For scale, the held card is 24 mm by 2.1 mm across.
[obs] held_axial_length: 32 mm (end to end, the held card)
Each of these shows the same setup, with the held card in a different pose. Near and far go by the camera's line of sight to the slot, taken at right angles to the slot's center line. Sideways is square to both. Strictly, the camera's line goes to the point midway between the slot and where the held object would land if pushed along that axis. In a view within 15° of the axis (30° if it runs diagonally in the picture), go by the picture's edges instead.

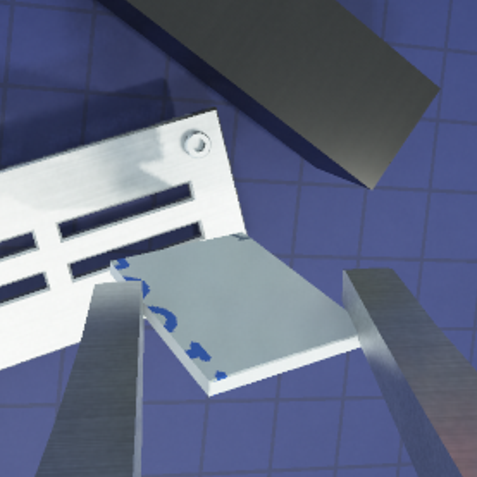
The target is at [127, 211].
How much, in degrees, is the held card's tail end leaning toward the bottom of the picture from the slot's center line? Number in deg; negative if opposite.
9
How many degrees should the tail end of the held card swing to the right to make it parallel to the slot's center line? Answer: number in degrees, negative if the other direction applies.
-12
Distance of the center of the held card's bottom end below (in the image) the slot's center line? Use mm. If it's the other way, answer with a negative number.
3.5
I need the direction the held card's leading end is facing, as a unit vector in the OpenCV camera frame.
[-0.42, -0.21, 0.88]

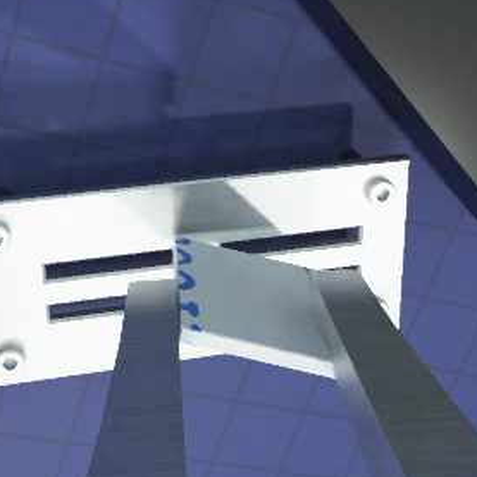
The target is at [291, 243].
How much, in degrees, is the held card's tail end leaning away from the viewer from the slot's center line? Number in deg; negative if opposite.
-13
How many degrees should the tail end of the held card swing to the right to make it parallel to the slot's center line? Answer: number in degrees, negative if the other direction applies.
3
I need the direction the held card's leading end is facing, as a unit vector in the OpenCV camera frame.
[0.01, -0.12, 0.99]

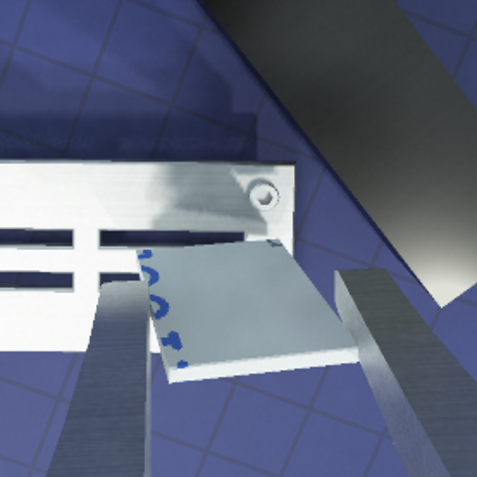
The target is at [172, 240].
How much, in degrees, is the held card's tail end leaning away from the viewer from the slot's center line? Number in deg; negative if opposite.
6
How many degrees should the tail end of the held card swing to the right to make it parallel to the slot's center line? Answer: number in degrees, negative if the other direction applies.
-8
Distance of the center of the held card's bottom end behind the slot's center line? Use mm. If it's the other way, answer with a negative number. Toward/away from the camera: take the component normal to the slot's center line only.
0.8
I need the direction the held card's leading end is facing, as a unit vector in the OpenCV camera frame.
[-0.15, -0.21, 0.97]

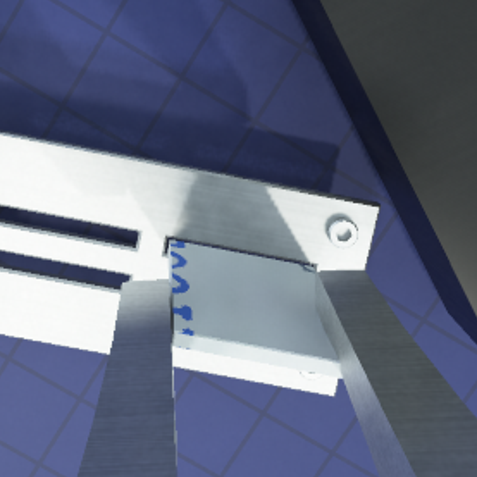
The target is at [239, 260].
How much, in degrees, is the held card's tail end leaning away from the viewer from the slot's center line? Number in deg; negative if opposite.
0
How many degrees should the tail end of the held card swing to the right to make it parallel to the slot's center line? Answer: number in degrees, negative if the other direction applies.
0
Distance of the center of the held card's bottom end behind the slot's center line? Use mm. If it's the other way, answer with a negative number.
-0.3
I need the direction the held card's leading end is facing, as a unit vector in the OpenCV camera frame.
[0.01, -0.12, 0.99]

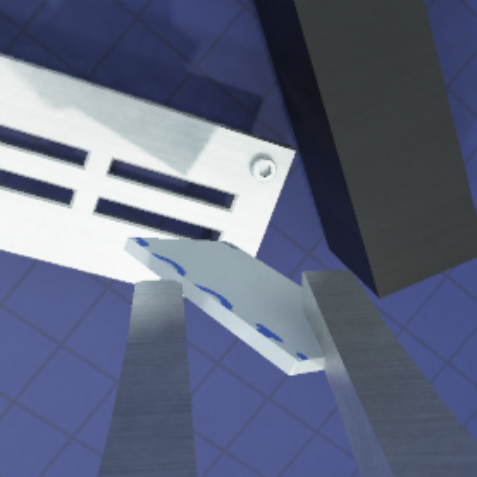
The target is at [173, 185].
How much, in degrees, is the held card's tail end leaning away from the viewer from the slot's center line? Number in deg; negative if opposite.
23
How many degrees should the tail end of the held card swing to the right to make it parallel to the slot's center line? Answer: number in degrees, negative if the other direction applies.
-21
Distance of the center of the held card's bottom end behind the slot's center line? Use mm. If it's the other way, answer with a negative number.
0.9
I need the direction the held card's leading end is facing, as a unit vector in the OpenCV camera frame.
[-0.64, -0.29, 0.72]

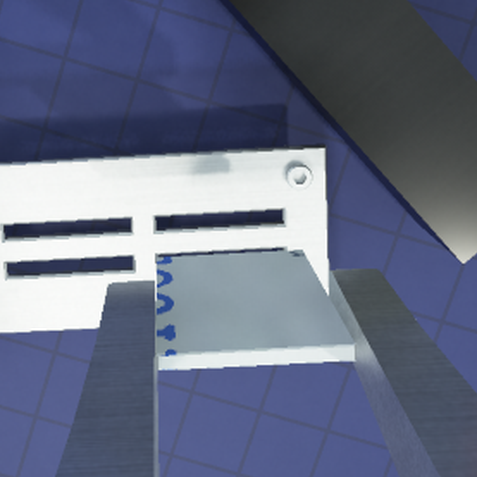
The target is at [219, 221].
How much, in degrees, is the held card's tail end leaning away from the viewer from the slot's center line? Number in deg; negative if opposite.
0
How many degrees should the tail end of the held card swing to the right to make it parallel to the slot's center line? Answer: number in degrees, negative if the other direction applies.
0
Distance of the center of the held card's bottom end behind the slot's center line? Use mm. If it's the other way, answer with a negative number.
0.0
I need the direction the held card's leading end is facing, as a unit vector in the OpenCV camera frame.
[0.01, -0.12, 0.99]

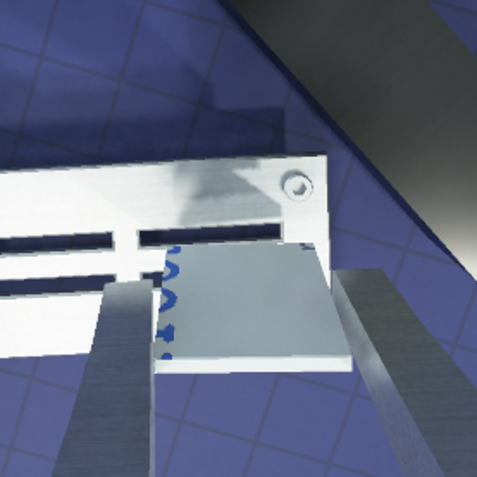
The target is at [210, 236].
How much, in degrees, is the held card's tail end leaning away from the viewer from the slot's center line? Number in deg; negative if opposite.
4
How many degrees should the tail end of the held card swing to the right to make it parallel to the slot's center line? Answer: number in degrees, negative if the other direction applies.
5
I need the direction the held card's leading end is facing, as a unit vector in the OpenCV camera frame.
[0.07, -0.20, 0.98]

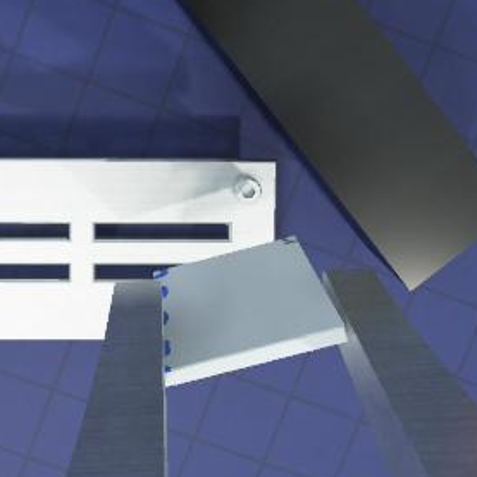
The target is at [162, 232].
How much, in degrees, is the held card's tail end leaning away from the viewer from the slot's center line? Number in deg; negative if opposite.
2
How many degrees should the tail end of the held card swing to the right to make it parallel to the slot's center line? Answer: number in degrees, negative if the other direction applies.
2
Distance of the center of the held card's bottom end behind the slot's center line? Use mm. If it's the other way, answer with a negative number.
2.8
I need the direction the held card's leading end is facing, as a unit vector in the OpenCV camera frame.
[0.01, -0.12, 0.99]
